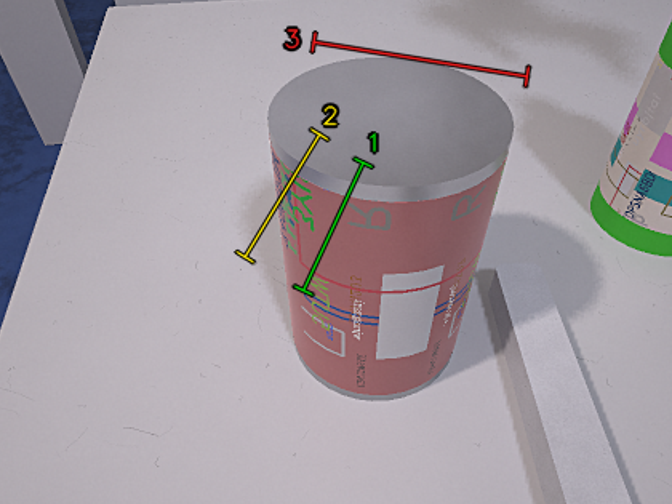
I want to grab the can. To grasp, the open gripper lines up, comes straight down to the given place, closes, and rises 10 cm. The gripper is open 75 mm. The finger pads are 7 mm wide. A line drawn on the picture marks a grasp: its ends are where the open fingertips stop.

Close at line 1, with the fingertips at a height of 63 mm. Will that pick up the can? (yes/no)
yes
